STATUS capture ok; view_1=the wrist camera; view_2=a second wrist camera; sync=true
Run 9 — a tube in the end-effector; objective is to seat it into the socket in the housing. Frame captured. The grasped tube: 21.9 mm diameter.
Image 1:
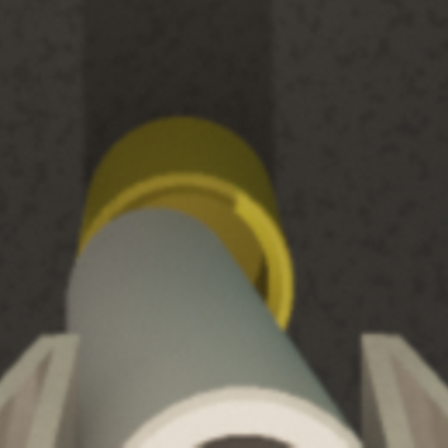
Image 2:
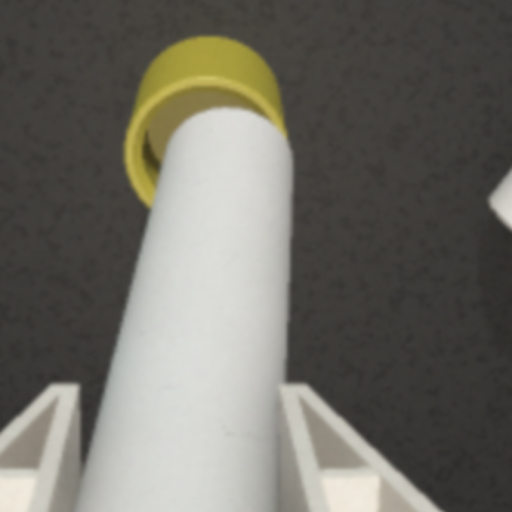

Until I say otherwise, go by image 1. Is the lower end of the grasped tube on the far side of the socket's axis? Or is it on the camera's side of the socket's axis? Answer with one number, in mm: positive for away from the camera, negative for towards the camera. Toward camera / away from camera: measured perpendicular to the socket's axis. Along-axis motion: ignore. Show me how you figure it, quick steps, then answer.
Image 1: tip at (153, 299), socket at (183, 287)
Image 2: tip at (228, 165), socket at (206, 155)
Let g be the gap along the axis, d the offset away from image 1's camera, and s the offset to the right in image 1
s ≈ -3.8 mm
In image 1 it looks 1.2 mm out along the axis: 0.32 g + 0.95 d + 0.03 s = 1.2
In image 2 it looks 1.5 mm out along the axis: 0.32 g - 0.95 d + 0.05 s = 1.5
Solving: g = 4.7 mm, d = -0.2 mm
So: -0.2

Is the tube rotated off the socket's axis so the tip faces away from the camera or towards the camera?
away

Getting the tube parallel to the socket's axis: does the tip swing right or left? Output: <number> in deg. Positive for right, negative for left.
4
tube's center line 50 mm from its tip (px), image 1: (186, 397)
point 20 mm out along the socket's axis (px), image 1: (185, 346)
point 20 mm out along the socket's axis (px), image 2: (204, 196)
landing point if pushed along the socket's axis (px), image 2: (228, 156)
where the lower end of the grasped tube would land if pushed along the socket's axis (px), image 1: (154, 286)

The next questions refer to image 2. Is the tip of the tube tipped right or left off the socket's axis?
right

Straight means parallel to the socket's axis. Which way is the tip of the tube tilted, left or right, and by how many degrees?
Right, 4 degrees
